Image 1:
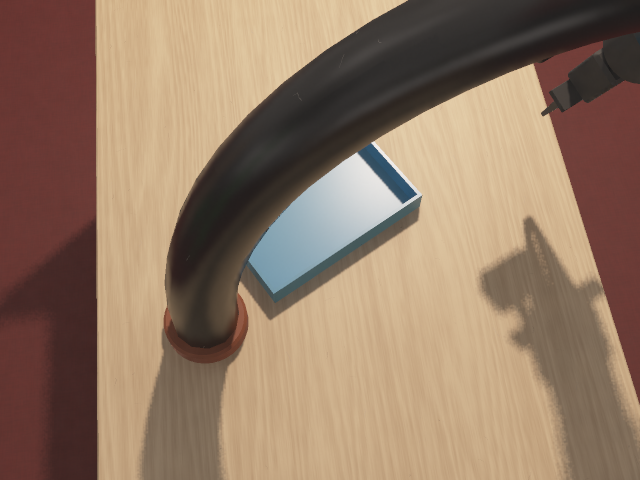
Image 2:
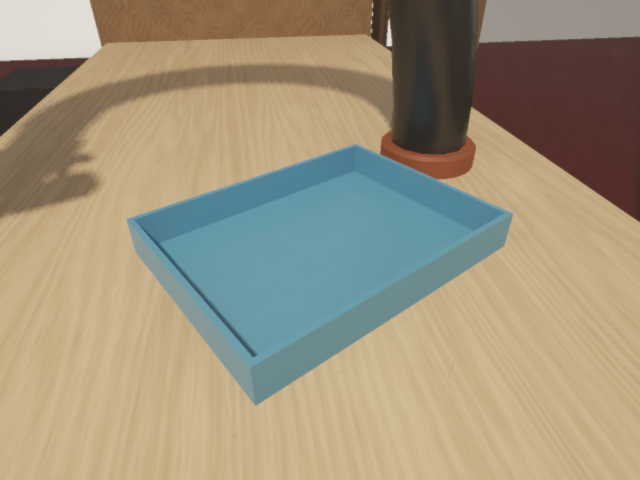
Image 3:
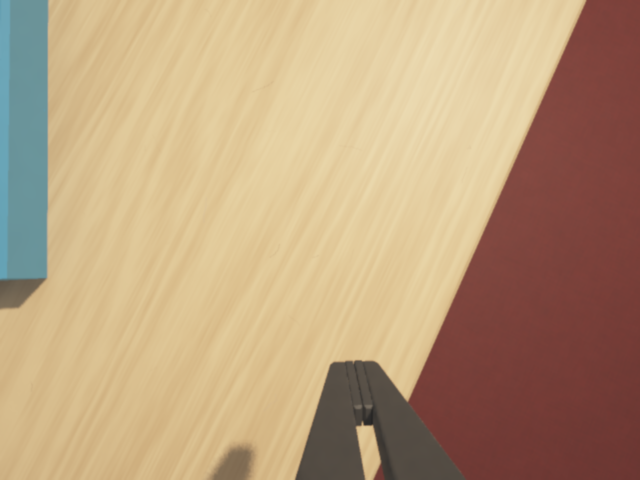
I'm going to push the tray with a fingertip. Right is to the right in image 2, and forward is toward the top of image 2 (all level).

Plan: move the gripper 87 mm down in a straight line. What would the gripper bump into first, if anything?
Nothing
